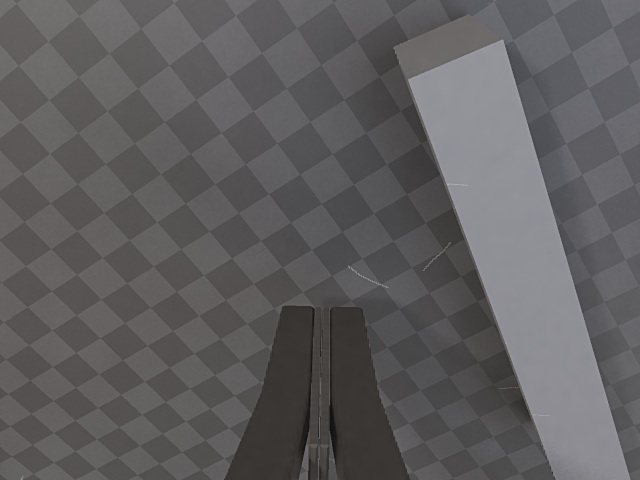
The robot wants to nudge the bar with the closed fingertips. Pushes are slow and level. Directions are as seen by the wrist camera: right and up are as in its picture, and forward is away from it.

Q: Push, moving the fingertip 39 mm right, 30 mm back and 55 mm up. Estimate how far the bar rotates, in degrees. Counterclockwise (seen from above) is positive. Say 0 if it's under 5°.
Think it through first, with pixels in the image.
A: The push goes from [321, 323] to [525, 58].
In the image, it goes mostly up.
The center of mass is at [522, 285]. Projected to the push's height, it's at [527, 294].
The push's line passes left of the center of mass.
Pushing up, left of the center of mass, turns it clockwise.
Answer: -23
